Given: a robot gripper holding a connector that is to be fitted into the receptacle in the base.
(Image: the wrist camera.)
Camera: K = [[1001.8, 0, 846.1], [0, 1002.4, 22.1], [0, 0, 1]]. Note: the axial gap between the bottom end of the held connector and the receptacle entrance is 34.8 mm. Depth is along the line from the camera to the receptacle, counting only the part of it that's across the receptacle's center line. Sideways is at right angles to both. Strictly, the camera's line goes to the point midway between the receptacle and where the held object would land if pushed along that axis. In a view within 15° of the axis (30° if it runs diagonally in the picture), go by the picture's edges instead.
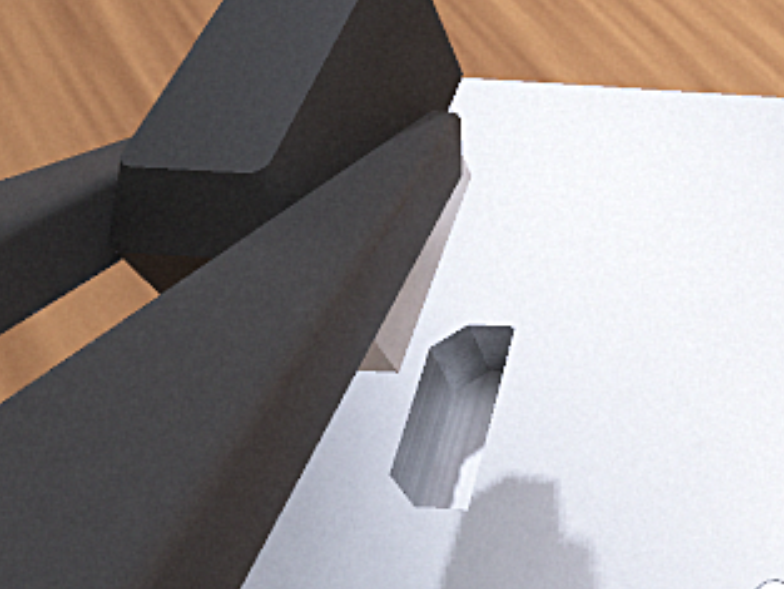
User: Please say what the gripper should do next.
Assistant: Tilt the connector's back end 2.4 degrees right and 2.5 degrees to the near side, pivoting on its leading end. Shift the connector 1.9 mm left and 1.8 mm to the near side. Then guide it straight in.
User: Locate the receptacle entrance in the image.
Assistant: [451, 410]
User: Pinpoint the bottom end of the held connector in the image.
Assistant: [391, 265]
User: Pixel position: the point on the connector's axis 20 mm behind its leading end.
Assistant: [323, 160]
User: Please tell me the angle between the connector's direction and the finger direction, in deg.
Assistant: 55.5
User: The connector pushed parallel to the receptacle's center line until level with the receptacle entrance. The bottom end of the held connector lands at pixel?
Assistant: [459, 391]
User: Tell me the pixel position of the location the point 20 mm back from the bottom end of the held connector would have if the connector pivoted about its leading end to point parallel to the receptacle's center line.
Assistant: [335, 161]
